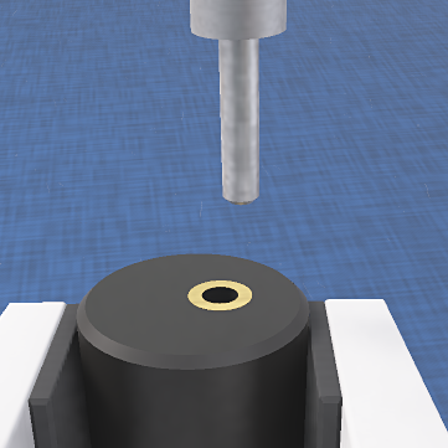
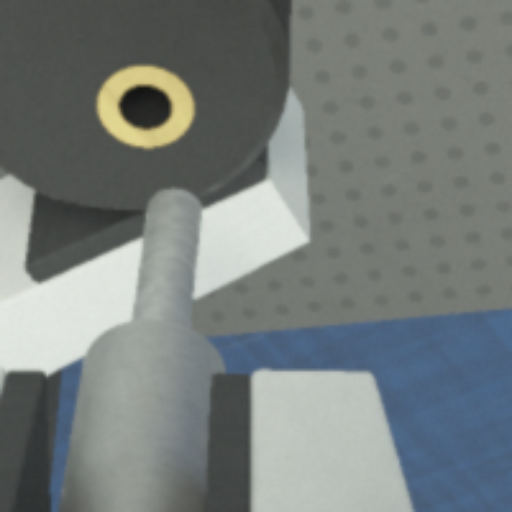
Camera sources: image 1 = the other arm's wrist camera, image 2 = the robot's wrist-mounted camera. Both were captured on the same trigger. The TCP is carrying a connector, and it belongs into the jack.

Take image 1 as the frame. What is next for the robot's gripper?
Move the connector 2.5 mm to the left and 1.9 mm toward the viewer. Then slide it straight in.
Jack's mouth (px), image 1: (220, 295)
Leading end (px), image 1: (241, 200)
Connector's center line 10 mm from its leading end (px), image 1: (239, 109)
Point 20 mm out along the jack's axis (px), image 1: (217, 121)
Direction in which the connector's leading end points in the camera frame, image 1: [0.03, 0.84, 0.54]
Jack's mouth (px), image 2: (145, 107)
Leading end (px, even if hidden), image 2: (175, 206)
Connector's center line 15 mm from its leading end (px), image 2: (158, 343)
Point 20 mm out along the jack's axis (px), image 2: (126, 273)
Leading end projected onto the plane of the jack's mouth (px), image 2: (183, 120)
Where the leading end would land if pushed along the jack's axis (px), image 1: (241, 287)

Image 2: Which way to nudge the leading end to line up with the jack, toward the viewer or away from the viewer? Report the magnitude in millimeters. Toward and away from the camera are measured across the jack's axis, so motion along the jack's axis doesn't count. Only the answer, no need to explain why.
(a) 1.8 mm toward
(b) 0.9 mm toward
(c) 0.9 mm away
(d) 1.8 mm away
b

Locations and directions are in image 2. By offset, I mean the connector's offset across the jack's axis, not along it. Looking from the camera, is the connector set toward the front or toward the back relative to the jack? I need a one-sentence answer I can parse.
It is set toward the back.
